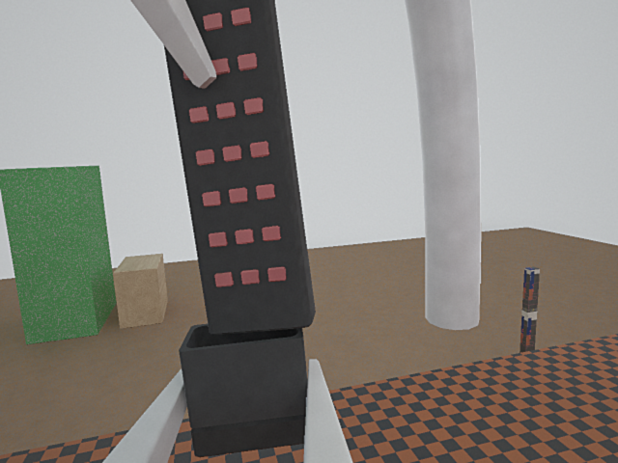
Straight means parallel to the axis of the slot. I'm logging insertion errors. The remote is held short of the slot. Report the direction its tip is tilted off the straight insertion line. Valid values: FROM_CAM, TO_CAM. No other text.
TO_CAM
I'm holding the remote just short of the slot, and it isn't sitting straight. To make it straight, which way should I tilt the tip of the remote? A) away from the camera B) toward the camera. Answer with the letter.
A
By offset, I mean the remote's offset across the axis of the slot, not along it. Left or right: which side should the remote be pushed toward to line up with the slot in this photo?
left
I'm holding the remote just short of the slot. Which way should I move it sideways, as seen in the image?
Left.
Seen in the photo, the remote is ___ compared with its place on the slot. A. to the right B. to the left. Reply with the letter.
A
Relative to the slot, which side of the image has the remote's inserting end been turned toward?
Right
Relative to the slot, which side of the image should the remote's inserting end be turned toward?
Left
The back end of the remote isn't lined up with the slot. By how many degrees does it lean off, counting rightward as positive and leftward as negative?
-2°
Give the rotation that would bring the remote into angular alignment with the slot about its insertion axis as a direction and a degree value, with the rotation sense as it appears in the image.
anticlockwise 11 deg
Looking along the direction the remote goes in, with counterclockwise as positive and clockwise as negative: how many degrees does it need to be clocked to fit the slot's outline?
11°
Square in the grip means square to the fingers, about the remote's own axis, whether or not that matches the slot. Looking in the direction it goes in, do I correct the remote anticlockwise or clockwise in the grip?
clockwise
